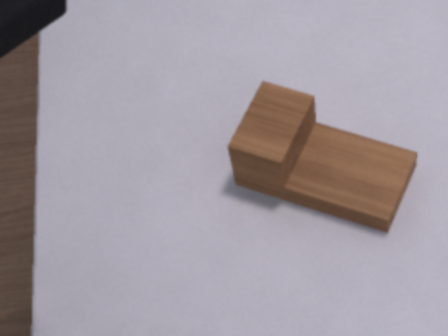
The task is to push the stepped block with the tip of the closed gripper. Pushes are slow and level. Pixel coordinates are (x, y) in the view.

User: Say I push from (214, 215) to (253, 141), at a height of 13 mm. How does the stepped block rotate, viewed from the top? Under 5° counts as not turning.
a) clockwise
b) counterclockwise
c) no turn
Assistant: a
